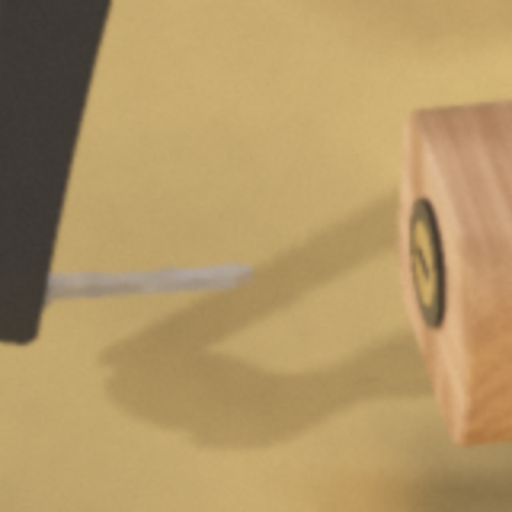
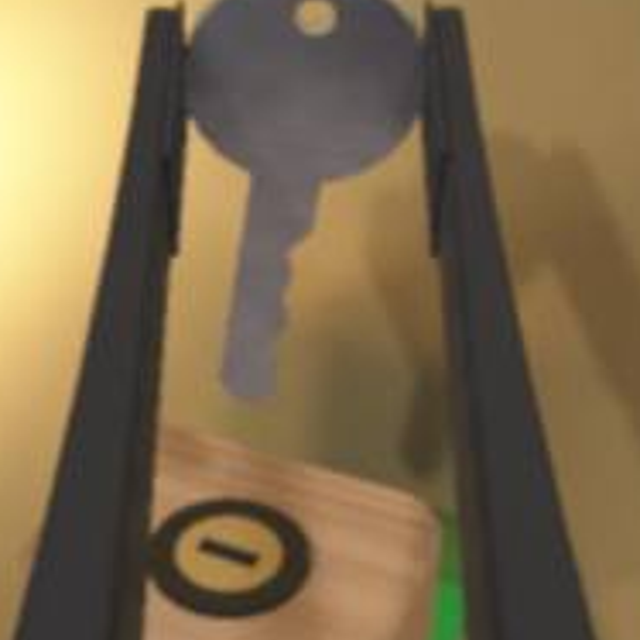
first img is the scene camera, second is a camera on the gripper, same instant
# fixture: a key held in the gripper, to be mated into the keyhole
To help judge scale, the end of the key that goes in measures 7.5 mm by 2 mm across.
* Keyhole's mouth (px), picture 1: [423, 263]
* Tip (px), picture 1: [252, 274]
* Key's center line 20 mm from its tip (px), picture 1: [126, 282]
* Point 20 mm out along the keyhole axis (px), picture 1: [300, 277]
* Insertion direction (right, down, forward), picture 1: [0.99, -0.12, 0.11]
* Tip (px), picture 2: [247, 397]
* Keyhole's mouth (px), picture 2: [228, 553]
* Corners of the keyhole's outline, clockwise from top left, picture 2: [204, 537], [262, 555], [253, 569], [195, 550]
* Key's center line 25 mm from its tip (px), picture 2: [278, 224]
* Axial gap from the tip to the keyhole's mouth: 27.3 mm
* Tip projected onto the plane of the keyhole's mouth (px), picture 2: [247, 557]
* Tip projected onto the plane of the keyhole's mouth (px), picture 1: [420, 255]

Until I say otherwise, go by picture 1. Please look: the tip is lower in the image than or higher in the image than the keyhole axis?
Higher

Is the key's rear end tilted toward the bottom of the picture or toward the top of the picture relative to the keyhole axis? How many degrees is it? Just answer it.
Up, 3 degrees

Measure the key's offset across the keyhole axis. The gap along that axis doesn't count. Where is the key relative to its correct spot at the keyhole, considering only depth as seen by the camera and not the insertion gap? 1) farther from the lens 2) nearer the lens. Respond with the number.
1

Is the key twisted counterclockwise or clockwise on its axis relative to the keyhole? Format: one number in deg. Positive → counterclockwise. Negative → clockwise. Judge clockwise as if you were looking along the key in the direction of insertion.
23

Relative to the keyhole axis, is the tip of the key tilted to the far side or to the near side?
Near side

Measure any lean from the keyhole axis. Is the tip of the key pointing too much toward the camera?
Yes
